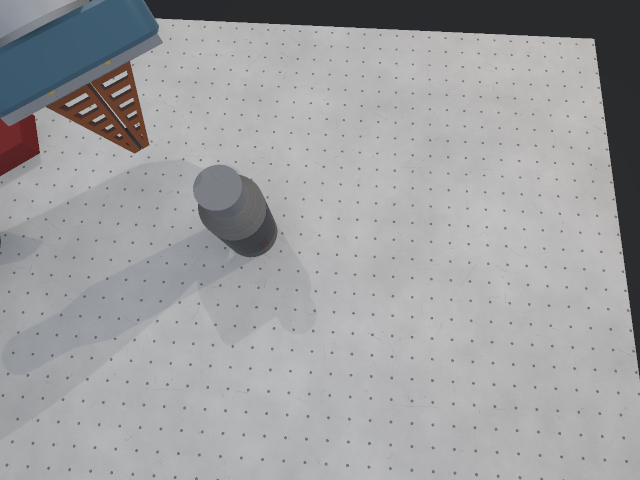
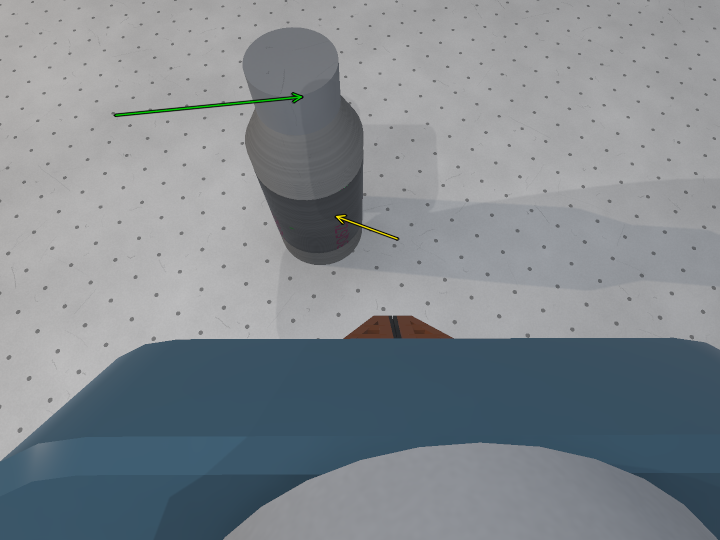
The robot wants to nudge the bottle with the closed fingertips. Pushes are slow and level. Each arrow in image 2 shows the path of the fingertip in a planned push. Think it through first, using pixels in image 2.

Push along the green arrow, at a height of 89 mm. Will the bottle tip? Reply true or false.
Center of mass: (312, 177)
Path: (115, 115) to (301, 97)
The push is 89 mm up, and the edge of the base is 22 mm past the center of mass.
Tipping takes table friction over about 0.2, and most tables have more.
Answer: true
